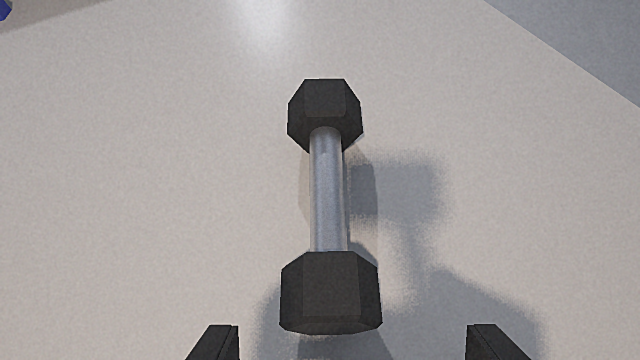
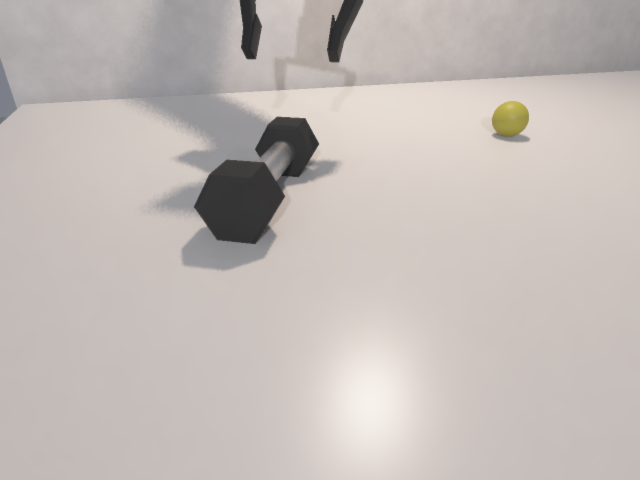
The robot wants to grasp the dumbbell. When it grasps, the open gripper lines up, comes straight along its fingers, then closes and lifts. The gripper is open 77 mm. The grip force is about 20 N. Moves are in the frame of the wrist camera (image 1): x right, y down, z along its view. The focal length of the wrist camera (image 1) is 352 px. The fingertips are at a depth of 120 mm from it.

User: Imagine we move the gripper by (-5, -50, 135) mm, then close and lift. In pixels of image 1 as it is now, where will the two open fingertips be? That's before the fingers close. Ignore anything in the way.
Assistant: (275, 191) and (381, 190)

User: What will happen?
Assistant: It's held firmly, and lifts cleanly.
